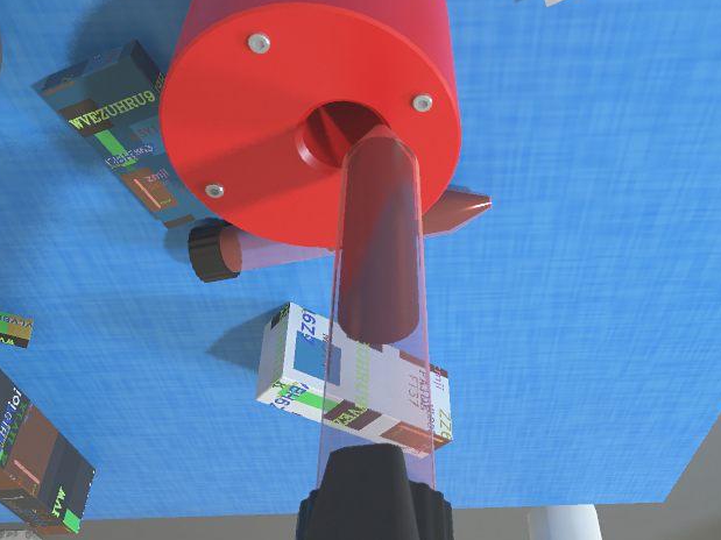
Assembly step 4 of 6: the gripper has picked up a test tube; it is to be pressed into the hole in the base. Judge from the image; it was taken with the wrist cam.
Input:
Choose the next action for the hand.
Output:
Tilt the test tube's back end 5° farther from the camera, pivoting on its leading end. Move the test tube 10 mm left and 5 mm farther from the camera. Then push it straight in.
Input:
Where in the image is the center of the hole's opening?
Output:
(344, 140)
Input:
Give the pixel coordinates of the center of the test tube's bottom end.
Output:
(381, 132)
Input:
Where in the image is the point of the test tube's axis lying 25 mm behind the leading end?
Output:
(380, 188)
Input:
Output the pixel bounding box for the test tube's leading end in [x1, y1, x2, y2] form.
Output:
[372, 124, 390, 140]
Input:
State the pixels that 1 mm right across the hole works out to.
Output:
3.7
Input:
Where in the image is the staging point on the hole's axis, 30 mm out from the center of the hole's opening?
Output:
(340, 217)
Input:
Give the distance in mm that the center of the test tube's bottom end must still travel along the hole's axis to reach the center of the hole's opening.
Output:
2 mm
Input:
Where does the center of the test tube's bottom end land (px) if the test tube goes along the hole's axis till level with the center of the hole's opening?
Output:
(381, 127)
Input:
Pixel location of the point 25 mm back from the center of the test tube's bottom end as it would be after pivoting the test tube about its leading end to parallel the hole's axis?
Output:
(381, 195)
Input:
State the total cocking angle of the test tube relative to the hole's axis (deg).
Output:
5
